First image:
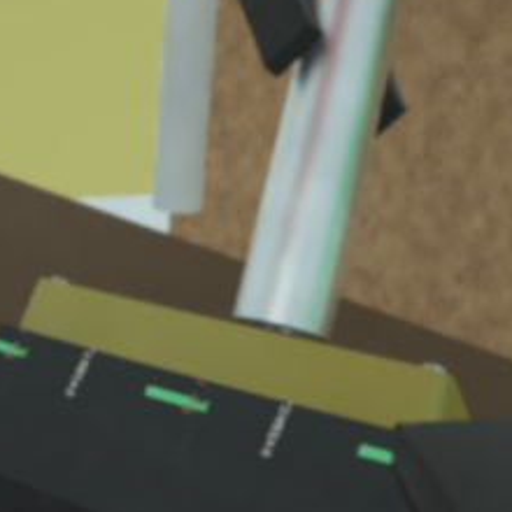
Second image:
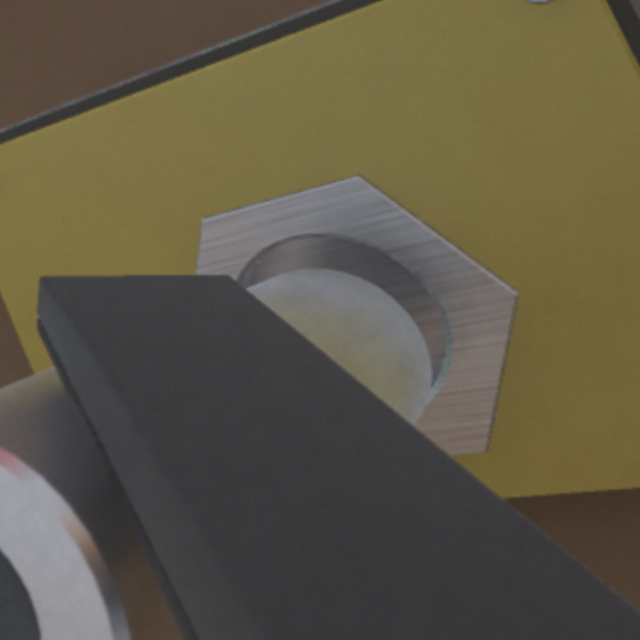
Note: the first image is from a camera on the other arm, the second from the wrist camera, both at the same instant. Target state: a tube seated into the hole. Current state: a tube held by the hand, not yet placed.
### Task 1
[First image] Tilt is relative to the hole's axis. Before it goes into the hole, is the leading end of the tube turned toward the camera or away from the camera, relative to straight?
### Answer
away

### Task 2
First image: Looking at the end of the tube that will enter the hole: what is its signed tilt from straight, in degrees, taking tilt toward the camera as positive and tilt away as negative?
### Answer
-9°

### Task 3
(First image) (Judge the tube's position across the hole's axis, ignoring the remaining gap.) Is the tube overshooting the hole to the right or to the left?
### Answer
left

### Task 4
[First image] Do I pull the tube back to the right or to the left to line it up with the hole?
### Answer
right

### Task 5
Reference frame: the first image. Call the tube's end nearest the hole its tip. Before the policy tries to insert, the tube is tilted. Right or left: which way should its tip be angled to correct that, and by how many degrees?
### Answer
Left, 5 degrees
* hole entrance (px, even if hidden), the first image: [269, 373]
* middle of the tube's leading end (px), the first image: [280, 329]
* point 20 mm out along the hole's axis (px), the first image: [290, 312]
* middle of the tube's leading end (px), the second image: [326, 358]
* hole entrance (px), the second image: [334, 329]
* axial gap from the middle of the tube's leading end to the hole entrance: 14 mm
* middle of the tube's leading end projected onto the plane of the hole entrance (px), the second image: [344, 329]
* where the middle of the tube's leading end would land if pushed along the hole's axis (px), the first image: [265, 372]
